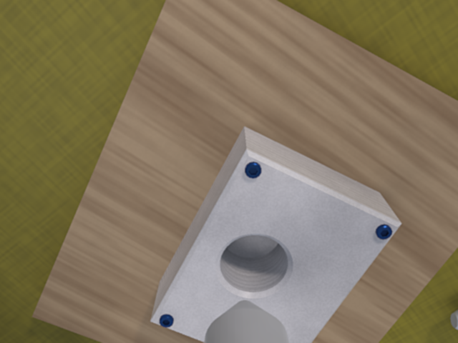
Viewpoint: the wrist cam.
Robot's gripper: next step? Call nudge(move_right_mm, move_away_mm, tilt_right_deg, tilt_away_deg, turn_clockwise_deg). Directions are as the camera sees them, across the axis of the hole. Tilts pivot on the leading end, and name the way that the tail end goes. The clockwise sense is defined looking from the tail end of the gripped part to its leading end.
nudge(4.7, -2.5, 0, 0, 0)
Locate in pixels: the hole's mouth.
(254, 267)
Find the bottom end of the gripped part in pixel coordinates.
(244, 308)
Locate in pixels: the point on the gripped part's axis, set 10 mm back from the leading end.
(245, 327)
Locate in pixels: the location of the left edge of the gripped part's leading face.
(234, 308)
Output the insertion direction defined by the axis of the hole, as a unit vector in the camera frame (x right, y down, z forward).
[0.00, -0.39, 0.92]
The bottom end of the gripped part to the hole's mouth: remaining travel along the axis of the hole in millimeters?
21 mm
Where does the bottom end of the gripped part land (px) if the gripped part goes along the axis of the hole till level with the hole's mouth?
(243, 273)
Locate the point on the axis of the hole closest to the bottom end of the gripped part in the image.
(257, 301)
